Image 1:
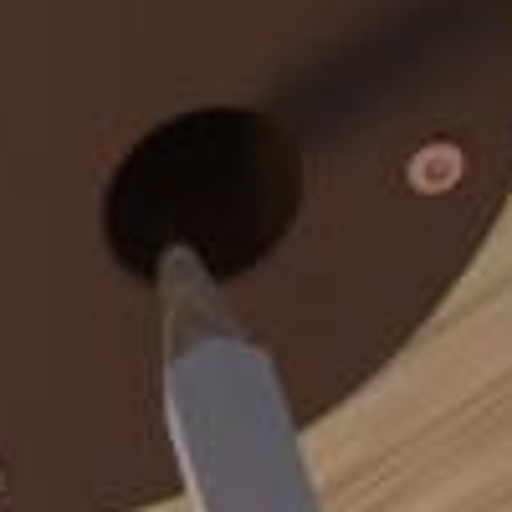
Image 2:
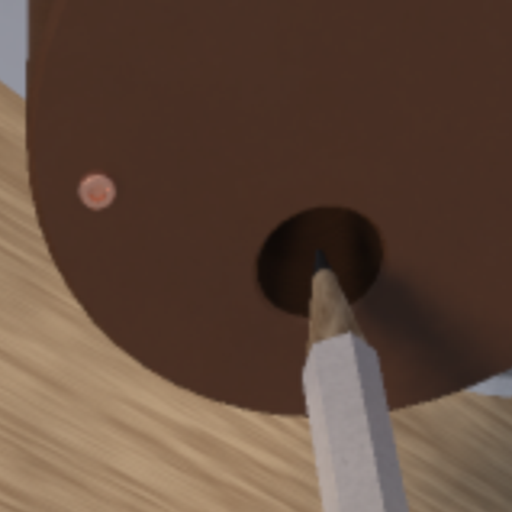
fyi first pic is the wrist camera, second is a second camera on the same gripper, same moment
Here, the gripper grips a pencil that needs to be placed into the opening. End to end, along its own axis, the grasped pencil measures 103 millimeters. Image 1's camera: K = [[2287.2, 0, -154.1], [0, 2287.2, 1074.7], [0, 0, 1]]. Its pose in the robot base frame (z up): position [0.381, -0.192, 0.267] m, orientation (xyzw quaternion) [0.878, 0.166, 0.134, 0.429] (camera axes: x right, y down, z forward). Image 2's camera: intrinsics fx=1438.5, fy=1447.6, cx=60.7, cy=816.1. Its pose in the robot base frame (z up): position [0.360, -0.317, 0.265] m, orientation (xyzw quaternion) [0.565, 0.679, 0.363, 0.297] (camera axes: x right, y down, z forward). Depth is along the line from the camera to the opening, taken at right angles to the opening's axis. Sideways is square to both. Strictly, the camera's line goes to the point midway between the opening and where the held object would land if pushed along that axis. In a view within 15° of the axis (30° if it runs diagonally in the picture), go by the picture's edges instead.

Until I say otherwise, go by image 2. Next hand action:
Shift the pencil 3.3 mm further from the camera. Then push it straight in.
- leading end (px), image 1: [166, 222]
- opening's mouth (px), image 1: [205, 205]
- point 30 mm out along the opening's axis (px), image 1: [287, 456]
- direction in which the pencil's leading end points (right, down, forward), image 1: [-0.09, -0.80, 0.60]
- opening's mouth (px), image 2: [320, 266]
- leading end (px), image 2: [319, 252]
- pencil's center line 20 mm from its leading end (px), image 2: [339, 363]
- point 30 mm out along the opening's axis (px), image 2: [349, 437]
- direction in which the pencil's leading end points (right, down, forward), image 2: [-0.01, -0.83, 0.56]
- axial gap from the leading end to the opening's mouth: 1.9 mm
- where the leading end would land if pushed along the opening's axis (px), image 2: [317, 242]
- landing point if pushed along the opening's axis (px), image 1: [162, 207]
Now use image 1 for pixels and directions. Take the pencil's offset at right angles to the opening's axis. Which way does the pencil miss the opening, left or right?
left
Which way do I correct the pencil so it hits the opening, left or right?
right
